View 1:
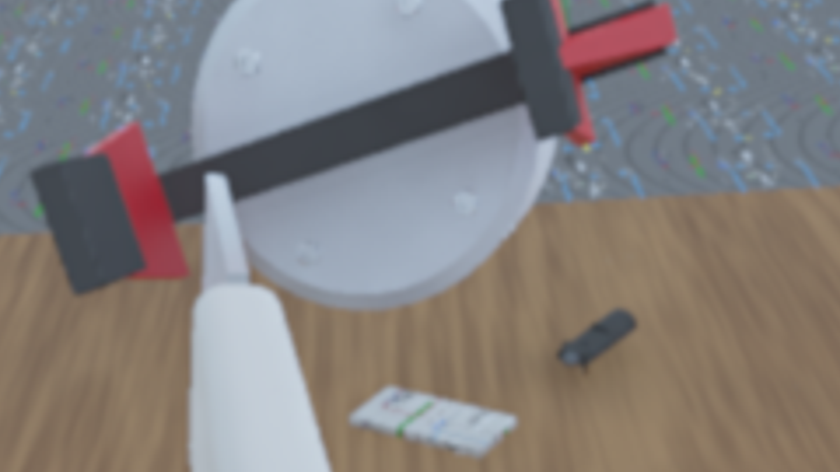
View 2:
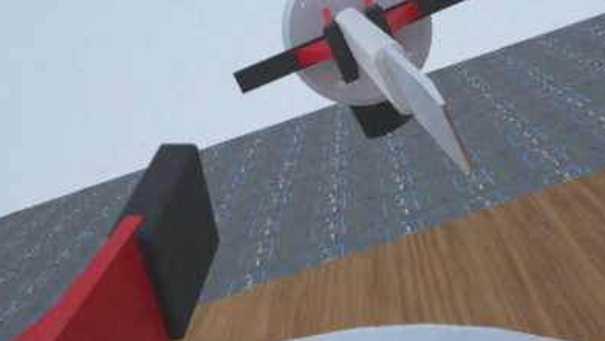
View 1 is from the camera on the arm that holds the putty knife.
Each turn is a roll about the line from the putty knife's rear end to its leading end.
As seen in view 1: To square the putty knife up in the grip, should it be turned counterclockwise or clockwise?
Counterclockwise
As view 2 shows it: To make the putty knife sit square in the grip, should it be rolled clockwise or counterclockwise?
Clockwise
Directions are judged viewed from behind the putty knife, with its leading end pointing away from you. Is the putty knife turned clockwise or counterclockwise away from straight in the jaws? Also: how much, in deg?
Clockwise, 3.6°
